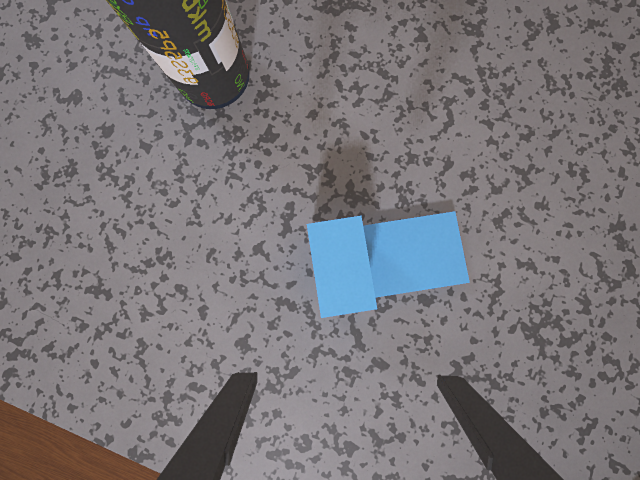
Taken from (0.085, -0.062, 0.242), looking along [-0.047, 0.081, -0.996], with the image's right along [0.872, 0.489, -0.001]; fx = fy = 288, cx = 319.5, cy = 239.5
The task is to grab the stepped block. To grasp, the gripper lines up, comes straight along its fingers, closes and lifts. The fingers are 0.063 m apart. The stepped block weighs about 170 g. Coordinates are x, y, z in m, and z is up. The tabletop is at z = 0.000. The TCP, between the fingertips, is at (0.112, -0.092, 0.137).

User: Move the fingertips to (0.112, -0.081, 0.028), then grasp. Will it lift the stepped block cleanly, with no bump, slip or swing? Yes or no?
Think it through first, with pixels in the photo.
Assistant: Open fingertips: (297, 307) and (383, 309)
Their height above the table: 0.028 m
Way in: clear.
The fingers overlap it by 0.009 m from their tips.
They meet a corner or a slope.
That's too steep for friction to hold.
Answer: No

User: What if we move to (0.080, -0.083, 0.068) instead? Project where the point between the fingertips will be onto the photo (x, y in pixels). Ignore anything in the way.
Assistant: (295, 294)

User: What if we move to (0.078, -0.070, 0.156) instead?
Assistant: (288, 280)
